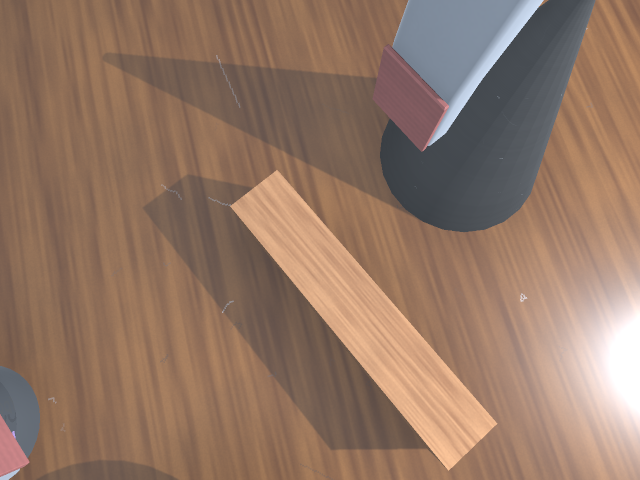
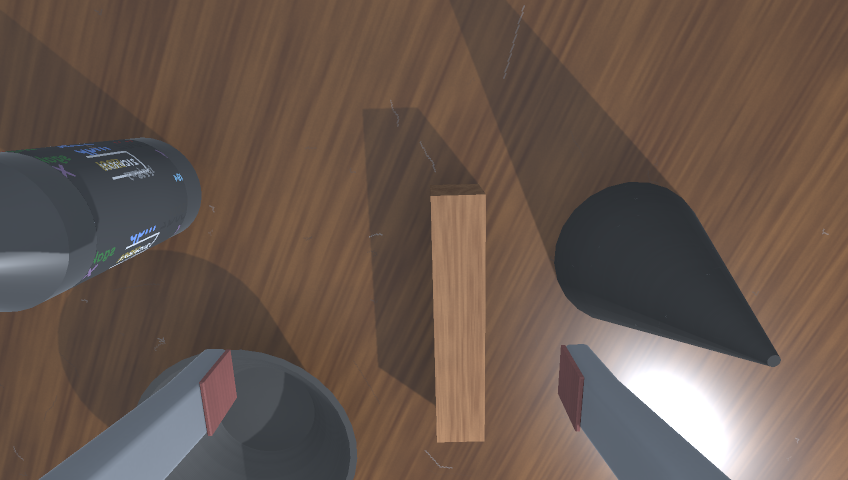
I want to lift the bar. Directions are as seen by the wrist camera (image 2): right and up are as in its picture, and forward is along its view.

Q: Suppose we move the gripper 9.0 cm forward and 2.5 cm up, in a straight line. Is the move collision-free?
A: Yes

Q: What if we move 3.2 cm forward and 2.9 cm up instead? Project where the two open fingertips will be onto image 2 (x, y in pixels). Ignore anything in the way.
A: (268, 269) and (534, 265)

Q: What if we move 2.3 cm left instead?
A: (156, 373) and (481, 369)

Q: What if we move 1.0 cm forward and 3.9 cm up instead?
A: (246, 244) and (550, 239)

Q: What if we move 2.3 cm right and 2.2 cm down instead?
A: (309, 445) and (634, 441)

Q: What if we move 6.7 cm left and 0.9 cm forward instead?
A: (37, 365) and (342, 361)

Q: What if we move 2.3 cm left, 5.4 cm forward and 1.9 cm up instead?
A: (230, 290) and (467, 287)

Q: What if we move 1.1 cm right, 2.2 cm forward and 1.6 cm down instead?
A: (291, 402) and (573, 399)

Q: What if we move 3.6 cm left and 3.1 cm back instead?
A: (29, 410) and (442, 405)
